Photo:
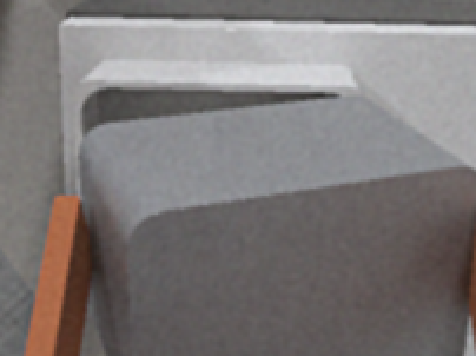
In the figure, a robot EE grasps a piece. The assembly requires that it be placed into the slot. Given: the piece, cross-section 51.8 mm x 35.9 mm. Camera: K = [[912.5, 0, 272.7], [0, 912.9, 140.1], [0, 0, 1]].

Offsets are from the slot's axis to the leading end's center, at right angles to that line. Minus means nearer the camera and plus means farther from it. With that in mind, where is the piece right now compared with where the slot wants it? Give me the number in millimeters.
-4.4 mm
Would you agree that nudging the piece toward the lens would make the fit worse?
Yes
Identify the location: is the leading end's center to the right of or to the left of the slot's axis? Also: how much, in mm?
Right, 4.2 mm
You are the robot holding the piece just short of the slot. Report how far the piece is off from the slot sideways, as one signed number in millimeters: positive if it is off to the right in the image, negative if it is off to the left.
+4.2 mm
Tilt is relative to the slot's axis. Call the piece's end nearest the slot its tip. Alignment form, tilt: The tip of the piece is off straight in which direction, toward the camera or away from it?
The tip is off straight by 3.1° toward the camera.
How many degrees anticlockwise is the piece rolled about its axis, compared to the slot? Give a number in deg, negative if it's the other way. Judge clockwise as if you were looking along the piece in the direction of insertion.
1.3
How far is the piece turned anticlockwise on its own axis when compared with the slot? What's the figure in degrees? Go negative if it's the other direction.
1.3
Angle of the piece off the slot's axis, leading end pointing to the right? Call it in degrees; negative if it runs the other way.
-22.6
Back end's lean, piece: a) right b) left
a
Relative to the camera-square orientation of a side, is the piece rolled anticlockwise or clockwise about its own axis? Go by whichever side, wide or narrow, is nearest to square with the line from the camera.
Clockwise
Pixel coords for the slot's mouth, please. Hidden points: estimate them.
(217, 182)
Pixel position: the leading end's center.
(236, 208)
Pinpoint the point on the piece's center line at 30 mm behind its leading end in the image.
(309, 297)
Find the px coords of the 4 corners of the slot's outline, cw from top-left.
(80, 86), (356, 93), (347, 271), (86, 266)
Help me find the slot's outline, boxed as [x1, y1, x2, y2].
[80, 86, 356, 271]
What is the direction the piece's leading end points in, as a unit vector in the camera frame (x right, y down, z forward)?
[-0.37, -0.35, 0.86]
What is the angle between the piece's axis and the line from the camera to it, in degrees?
32.3 degrees
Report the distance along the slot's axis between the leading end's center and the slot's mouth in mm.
26.0 mm
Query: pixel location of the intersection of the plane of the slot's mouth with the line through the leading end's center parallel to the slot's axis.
(242, 163)
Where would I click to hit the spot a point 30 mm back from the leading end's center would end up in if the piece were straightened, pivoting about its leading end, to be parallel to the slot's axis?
(228, 283)
